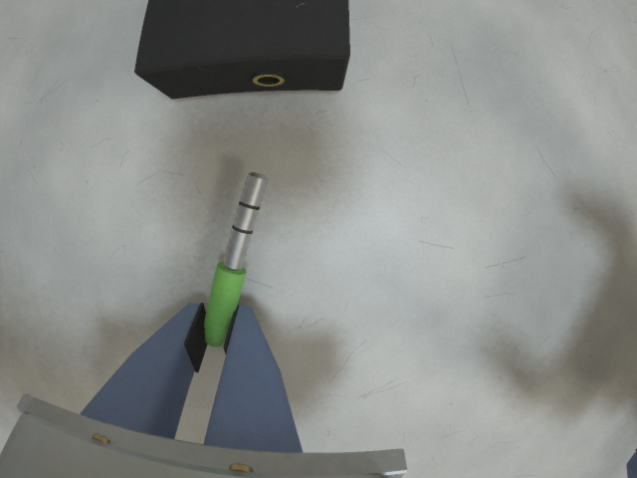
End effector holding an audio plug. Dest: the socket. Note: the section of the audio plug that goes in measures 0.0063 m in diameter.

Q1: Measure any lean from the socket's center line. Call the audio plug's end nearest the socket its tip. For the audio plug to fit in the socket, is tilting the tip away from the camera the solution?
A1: Yes
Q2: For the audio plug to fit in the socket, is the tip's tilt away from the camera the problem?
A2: No
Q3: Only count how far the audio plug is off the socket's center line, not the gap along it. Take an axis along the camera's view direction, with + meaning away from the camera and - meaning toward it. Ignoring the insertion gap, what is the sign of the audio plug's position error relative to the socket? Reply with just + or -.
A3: +
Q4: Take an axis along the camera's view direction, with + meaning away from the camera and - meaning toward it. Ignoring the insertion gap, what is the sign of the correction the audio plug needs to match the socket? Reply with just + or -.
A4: -
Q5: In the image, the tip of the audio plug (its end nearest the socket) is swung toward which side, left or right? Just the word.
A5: right
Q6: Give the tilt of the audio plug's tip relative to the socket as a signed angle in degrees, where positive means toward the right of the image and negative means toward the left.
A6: +17°
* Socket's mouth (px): (268, 80)
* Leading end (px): (258, 173)
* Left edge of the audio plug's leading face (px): (251, 171)
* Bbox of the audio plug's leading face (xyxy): [251, 171, 266, 176]
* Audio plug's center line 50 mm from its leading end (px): (218, 321)
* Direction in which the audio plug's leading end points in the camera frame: [0.32, -0.93, -0.20]
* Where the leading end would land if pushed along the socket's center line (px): (261, 82)
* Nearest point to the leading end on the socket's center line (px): (265, 173)
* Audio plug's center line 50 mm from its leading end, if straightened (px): (262, 337)
